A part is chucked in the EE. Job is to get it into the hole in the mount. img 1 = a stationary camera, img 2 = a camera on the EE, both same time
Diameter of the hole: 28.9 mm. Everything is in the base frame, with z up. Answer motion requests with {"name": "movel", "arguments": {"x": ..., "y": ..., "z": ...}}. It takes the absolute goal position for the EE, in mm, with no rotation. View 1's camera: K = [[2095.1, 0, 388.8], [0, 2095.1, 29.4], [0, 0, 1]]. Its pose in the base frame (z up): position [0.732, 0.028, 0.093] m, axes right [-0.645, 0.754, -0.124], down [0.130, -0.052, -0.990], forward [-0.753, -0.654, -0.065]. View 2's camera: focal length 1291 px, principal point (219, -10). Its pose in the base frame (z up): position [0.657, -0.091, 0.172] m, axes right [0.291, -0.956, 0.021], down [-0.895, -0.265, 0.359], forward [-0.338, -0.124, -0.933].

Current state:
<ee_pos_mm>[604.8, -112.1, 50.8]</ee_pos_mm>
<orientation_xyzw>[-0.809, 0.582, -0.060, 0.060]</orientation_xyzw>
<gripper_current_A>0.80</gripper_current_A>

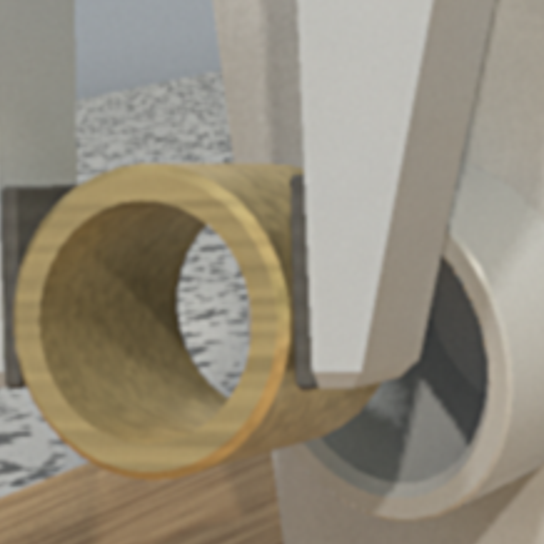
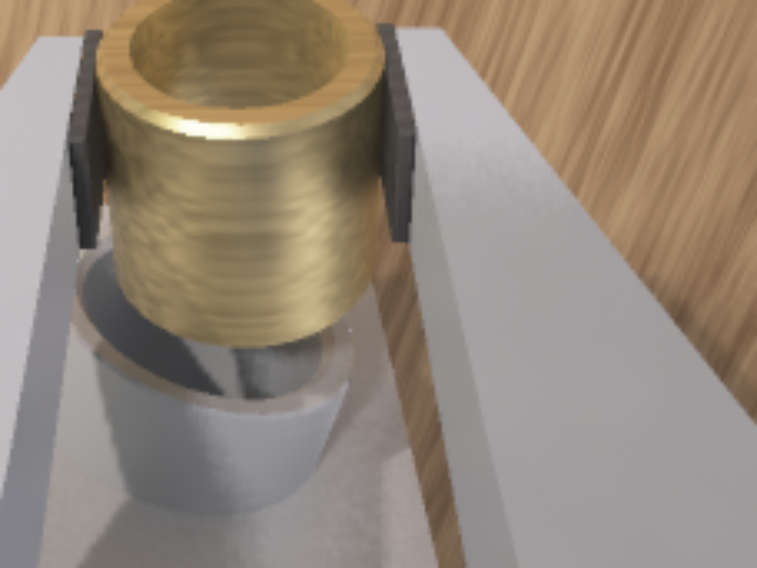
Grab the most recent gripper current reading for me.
0.80 A
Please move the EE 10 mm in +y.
{"name": "movel", "arguments": {"x": 604.8, "y": -102.1, "z": 50.8}}
